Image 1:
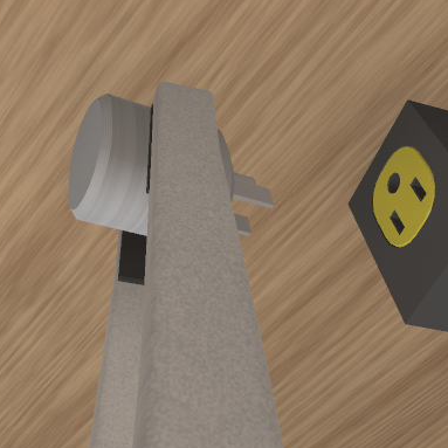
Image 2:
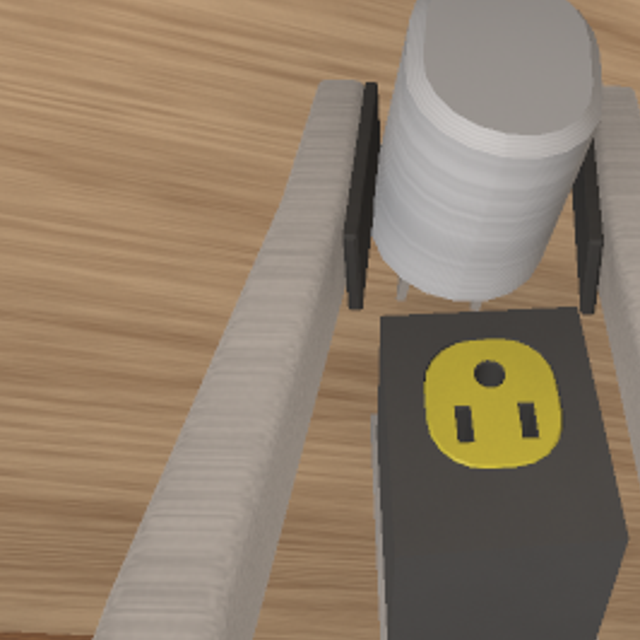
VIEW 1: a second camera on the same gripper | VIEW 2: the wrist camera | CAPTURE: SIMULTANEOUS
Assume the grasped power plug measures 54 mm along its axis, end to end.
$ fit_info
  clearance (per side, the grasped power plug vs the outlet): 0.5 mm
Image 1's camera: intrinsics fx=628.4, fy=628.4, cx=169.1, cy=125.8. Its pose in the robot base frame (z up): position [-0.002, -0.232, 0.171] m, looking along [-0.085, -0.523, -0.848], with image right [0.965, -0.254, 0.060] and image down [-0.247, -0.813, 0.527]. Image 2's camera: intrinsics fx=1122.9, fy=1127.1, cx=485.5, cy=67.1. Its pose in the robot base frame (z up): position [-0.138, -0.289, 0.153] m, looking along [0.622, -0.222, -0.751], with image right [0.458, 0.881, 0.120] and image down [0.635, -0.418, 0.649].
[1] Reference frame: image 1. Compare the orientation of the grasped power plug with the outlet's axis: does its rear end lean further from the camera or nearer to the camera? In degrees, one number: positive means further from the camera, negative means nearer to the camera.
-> -8
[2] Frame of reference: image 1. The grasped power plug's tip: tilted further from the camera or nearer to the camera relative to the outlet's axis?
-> further
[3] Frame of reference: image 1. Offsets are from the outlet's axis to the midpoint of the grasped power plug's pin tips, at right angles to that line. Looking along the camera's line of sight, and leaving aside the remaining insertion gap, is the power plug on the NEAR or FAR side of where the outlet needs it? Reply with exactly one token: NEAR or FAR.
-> FAR
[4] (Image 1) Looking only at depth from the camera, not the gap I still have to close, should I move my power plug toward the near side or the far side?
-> Toward the near side.
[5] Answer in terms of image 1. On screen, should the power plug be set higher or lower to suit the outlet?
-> higher
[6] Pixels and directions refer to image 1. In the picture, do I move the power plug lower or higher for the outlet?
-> Move it higher in the picture.
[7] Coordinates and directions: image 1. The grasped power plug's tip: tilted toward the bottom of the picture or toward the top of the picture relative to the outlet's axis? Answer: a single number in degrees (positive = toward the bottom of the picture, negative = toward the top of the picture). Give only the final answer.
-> 3
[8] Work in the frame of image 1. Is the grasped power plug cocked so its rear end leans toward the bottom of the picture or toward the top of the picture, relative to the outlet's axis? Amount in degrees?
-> up, 3°
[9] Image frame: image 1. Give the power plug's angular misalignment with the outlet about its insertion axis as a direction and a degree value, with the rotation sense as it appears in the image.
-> clockwise 7 deg
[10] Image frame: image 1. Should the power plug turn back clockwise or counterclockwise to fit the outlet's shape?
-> counterclockwise
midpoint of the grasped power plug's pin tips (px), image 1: (256, 200)
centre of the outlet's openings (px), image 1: (400, 195)
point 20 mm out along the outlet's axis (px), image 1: (340, 181)
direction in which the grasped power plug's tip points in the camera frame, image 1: [0.90, 0.27, 0.34]
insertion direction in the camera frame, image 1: [0.95, 0.22, 0.21]
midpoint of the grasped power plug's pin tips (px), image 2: (439, 266)
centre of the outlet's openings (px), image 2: (493, 399)
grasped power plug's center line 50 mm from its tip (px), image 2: (503, 65)
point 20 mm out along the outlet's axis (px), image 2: (502, 338)
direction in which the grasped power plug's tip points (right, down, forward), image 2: [-0.21, 0.70, 0.69]
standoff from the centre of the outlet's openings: 41.4 mm
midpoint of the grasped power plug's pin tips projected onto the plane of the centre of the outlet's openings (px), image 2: (428, 401)
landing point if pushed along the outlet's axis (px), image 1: (380, 226)
